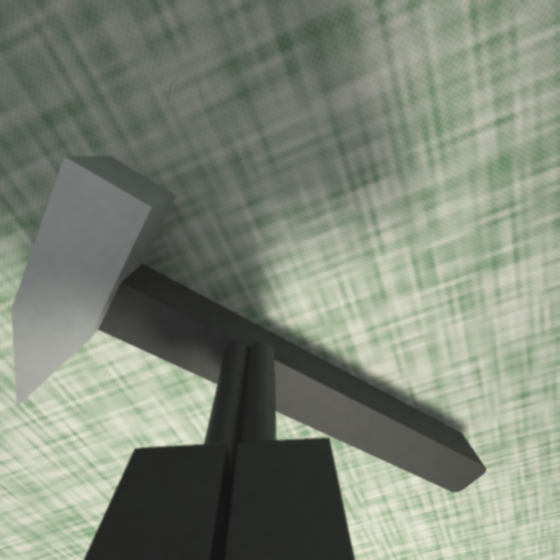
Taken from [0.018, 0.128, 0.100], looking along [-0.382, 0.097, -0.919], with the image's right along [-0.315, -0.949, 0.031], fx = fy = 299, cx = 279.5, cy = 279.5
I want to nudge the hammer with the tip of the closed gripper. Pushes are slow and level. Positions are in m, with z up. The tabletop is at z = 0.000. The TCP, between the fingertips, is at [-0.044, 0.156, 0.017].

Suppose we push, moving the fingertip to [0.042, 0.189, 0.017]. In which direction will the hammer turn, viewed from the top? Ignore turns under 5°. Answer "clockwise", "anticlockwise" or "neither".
anticlockwise

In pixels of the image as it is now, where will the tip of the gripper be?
[2, 138]

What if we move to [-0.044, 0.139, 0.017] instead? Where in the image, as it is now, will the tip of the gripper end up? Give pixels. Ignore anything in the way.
[298, 352]

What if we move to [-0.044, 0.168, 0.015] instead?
[221, 370]
